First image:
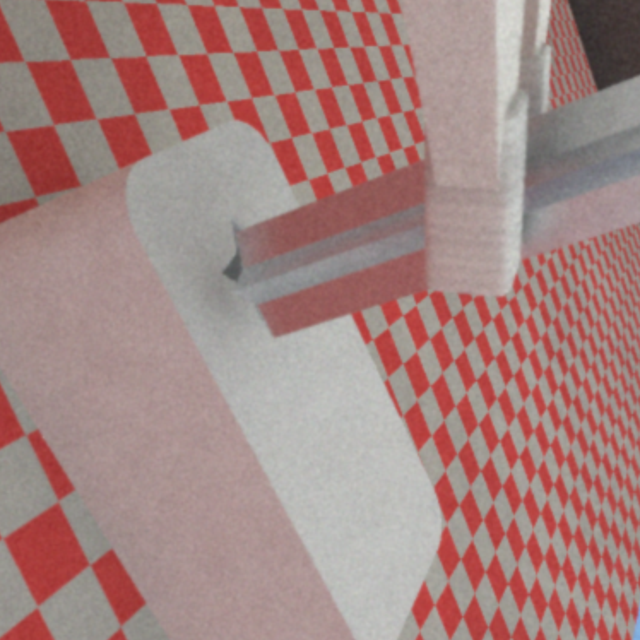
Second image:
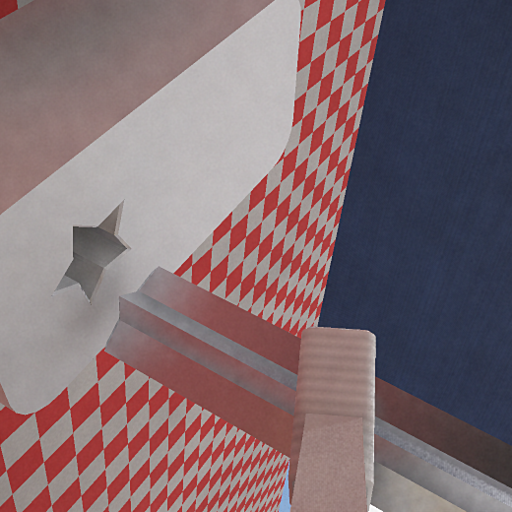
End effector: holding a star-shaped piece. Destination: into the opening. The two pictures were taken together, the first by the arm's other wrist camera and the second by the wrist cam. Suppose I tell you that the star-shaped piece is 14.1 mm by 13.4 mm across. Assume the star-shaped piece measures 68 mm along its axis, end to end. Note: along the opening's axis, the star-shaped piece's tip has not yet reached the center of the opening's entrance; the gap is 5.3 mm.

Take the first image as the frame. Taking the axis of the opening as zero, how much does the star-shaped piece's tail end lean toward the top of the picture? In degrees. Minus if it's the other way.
0
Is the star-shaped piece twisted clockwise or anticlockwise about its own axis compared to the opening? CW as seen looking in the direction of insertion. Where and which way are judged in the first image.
Anticlockwise
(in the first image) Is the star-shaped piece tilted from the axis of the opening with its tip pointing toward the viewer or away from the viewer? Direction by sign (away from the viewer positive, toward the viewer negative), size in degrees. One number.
0
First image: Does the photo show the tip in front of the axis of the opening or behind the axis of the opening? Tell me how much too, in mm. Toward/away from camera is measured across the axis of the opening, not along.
8.8 mm in front
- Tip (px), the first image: (260, 284)
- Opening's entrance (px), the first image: (258, 269)
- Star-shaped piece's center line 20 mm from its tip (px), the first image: (395, 236)
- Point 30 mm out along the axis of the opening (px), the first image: (449, 200)
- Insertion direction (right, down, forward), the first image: [-0.88, 0.25, 0.41]
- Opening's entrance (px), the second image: (95, 255)
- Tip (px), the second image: (133, 310)
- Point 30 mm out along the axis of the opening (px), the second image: (283, 353)
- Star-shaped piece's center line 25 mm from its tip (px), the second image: (282, 391)
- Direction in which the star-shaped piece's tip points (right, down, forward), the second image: [-0.86, -0.39, 0.33]
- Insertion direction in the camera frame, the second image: [-0.86, -0.39, 0.33]
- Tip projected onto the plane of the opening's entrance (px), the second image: (105, 295)
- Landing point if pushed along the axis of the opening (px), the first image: (228, 295)
